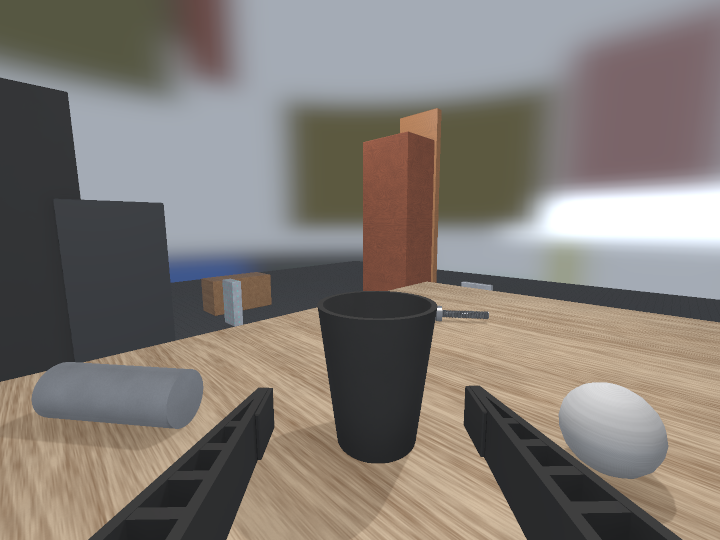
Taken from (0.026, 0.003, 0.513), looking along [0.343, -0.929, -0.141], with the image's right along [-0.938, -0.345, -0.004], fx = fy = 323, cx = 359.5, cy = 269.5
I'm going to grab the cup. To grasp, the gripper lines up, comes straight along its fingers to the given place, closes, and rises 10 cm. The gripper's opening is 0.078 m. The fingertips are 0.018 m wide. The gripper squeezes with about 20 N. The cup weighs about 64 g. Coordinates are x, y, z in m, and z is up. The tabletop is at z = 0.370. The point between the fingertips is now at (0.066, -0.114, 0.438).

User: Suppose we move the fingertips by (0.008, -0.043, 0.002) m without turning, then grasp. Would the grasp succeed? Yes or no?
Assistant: No

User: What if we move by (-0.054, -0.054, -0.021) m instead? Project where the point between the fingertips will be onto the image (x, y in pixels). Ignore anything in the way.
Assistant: (502, 409)

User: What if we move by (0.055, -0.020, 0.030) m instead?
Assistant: (279, 310)

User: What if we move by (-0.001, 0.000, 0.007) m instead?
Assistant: (371, 391)

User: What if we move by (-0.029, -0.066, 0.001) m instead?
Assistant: (454, 353)

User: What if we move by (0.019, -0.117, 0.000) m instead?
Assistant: (393, 321)

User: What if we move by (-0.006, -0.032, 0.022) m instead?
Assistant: (401, 332)

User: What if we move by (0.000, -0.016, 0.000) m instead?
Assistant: (380, 387)
